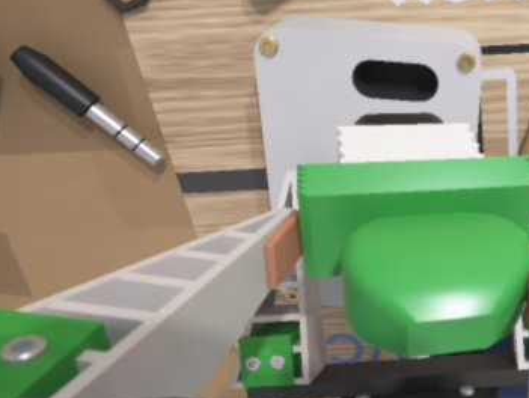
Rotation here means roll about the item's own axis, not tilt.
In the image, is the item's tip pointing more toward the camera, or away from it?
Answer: Away
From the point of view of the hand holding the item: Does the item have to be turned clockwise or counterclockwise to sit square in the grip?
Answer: Counterclockwise
